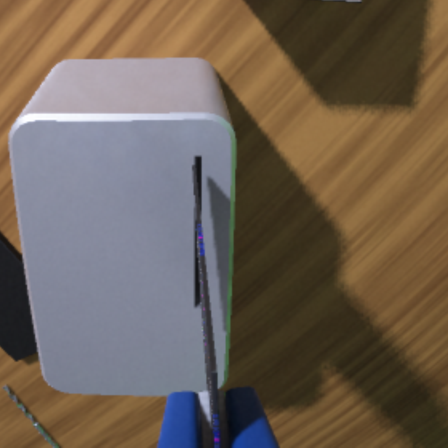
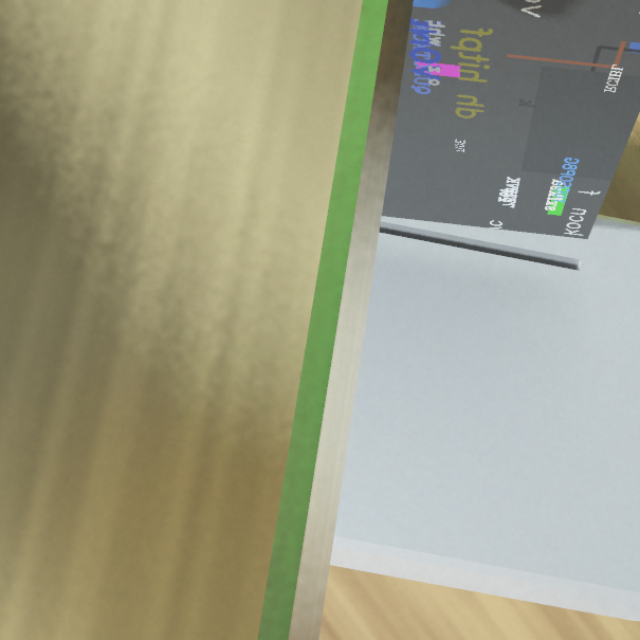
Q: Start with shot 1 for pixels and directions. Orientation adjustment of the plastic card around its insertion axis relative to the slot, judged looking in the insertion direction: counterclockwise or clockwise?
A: clockwise
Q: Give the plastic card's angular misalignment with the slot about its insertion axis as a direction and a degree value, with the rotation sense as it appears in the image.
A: anticlockwise 3 deg
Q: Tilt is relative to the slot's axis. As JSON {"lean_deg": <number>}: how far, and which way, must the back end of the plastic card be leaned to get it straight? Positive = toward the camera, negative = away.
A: {"lean_deg": -4}
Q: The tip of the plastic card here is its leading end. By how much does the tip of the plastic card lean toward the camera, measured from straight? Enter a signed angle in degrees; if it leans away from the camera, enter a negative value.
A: -4°
